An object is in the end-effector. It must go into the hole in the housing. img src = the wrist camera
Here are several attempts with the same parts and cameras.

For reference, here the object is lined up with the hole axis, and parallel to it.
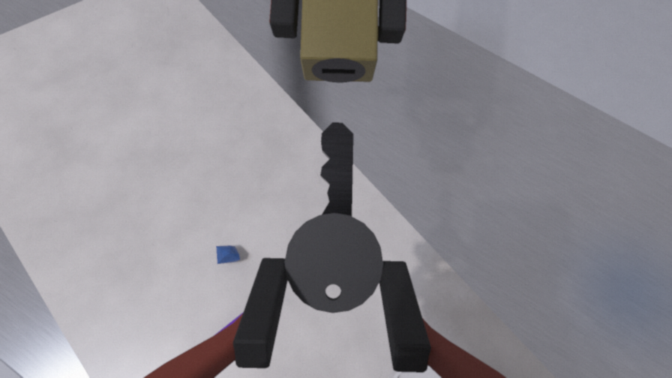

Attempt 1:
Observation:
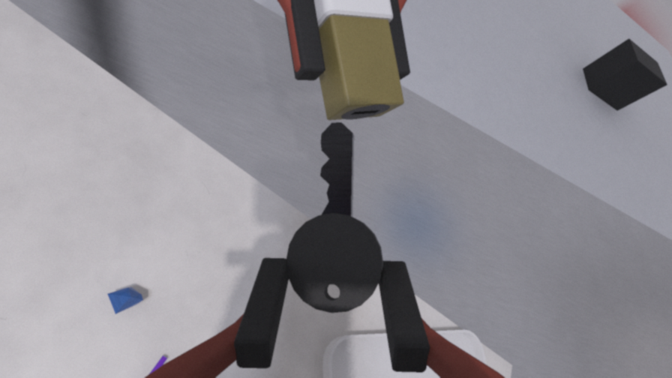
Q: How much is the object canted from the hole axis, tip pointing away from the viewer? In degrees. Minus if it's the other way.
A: 7

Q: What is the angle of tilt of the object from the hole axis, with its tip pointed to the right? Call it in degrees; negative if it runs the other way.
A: 12

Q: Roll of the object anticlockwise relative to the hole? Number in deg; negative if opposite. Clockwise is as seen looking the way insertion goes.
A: 39

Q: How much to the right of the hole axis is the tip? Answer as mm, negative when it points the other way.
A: -8

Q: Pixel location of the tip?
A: [337, 123]

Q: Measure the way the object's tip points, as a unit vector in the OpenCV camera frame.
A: [0.02, -0.99, 0.11]

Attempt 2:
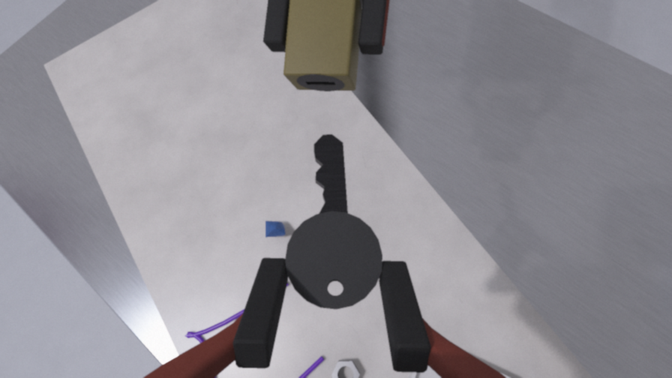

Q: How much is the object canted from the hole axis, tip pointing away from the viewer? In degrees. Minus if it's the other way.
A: 21

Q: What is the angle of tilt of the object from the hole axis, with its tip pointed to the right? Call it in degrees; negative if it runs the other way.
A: -7

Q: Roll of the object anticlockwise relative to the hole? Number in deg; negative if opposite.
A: -12

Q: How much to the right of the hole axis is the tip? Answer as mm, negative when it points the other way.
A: 4

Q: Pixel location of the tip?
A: [327, 136]

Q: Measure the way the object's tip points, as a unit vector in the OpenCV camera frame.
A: [-0.05, -0.93, 0.37]

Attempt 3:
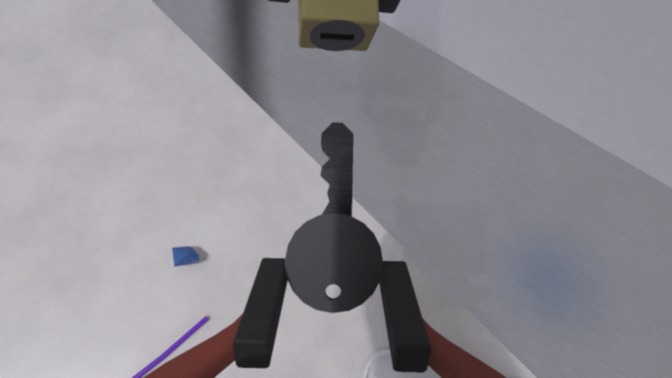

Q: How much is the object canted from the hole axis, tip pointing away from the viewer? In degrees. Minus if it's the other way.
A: -1

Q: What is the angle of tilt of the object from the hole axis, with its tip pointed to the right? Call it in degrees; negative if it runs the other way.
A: 3

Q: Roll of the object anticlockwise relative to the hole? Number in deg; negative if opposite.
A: 9

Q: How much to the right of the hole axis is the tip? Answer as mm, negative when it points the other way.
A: -1

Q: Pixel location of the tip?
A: [337, 123]

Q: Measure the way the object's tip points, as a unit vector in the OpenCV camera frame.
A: [0.02, -0.99, 0.11]

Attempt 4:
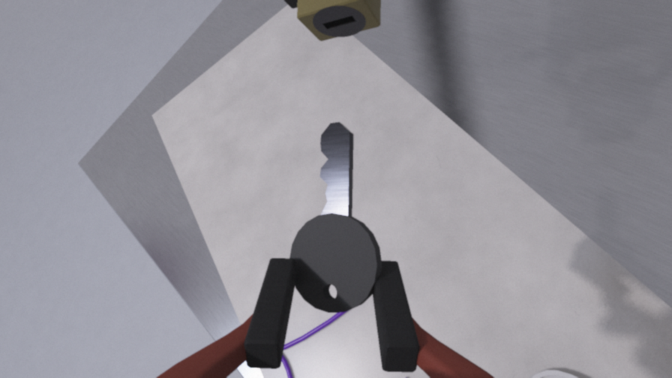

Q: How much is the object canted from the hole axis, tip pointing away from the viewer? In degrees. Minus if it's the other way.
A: 0

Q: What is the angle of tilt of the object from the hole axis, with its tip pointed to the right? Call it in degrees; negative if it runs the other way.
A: 0

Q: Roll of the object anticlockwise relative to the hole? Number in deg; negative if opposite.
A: 0

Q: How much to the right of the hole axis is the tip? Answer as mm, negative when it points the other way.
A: 0

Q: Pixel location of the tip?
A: [337, 123]

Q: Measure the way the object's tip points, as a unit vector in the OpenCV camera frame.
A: [0.02, -0.99, 0.11]

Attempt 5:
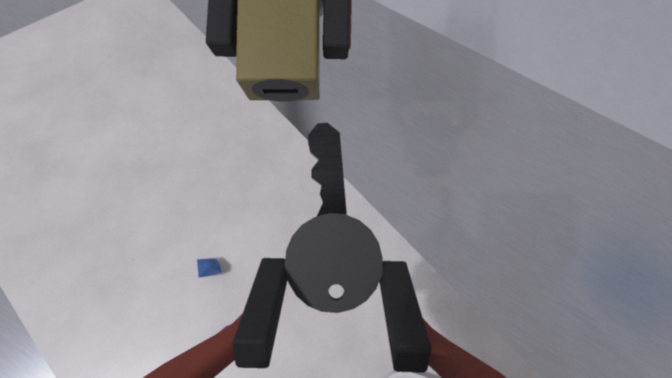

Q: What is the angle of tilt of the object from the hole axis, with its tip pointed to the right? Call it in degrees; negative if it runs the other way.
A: -4

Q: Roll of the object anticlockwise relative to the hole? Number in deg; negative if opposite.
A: 0

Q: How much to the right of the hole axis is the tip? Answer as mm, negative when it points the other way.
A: 11

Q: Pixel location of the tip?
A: [322, 124]

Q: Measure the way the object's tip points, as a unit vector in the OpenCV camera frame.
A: [-0.08, -0.99, 0.10]
